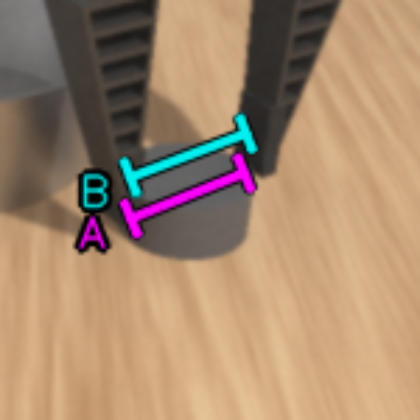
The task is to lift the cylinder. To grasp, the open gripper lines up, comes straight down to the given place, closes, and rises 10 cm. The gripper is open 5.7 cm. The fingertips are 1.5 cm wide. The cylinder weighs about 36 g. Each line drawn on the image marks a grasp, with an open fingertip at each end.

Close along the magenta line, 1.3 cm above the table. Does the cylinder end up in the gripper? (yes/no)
yes
